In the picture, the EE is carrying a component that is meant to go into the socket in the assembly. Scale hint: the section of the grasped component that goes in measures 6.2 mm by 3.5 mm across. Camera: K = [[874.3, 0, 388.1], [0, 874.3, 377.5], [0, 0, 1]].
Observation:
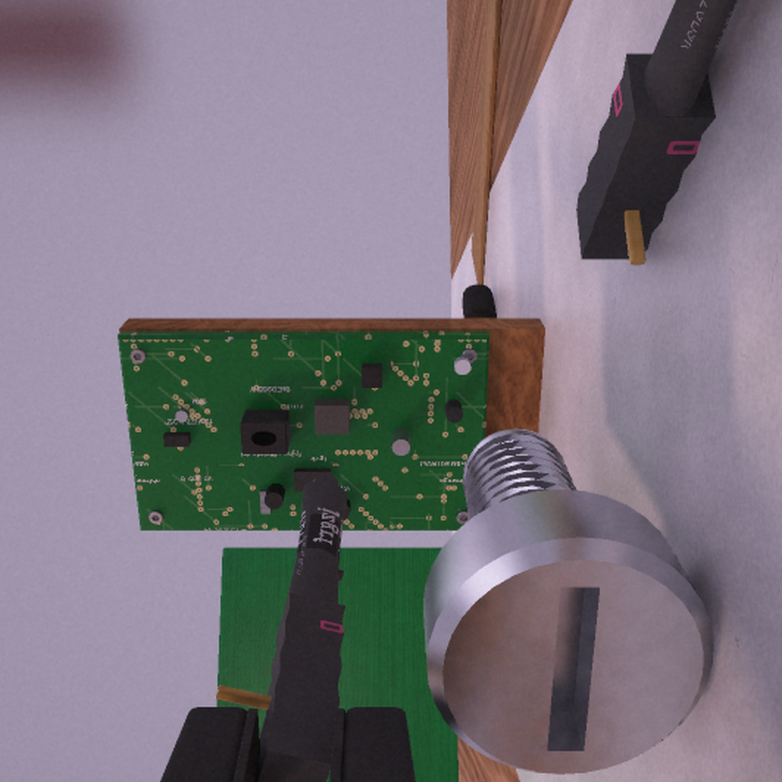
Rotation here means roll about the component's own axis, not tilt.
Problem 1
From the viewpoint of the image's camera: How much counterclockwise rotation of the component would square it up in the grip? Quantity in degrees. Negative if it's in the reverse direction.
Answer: 17
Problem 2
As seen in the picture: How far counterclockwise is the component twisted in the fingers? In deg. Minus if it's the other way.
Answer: -17
